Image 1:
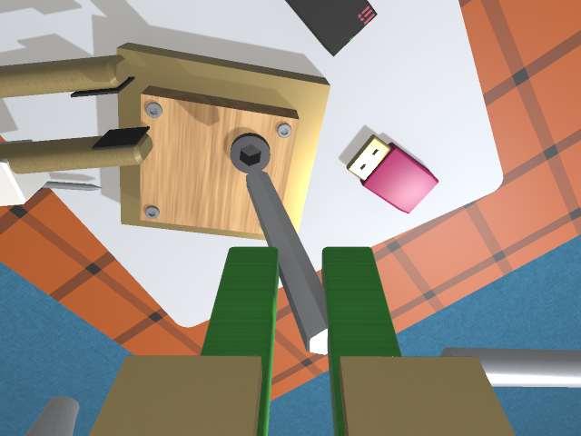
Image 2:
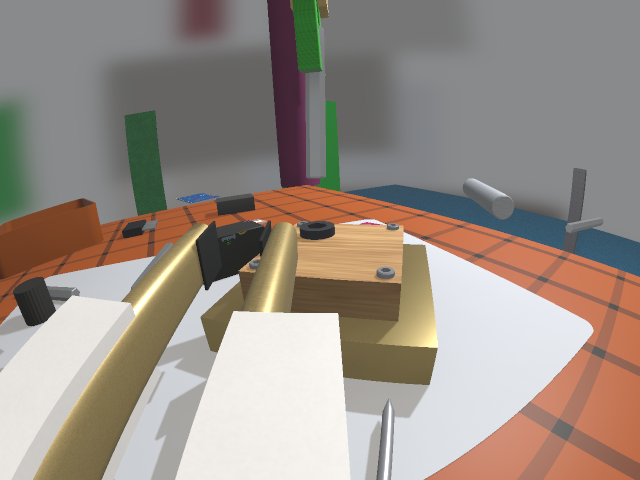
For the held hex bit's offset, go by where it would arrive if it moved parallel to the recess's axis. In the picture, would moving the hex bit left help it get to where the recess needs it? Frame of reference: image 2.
Yes

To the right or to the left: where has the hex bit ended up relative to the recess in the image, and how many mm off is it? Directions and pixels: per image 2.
To the right, 1.0 mm

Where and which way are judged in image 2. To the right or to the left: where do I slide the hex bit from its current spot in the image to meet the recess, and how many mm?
To the left, 1.0 mm

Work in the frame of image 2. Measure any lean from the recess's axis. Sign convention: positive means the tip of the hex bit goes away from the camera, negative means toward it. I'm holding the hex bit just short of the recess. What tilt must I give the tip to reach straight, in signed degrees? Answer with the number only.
10

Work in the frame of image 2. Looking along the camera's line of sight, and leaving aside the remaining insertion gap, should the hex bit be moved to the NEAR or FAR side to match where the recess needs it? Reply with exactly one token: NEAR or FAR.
NEAR

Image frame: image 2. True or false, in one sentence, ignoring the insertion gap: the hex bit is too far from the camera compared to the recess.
True, it is too far from the camera.

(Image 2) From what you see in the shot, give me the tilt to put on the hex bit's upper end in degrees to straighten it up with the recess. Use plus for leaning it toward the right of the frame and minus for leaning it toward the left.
-3°

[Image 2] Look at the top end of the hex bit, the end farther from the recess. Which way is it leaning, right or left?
Right

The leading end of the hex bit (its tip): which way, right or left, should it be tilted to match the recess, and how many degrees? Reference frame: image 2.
Right, 3°
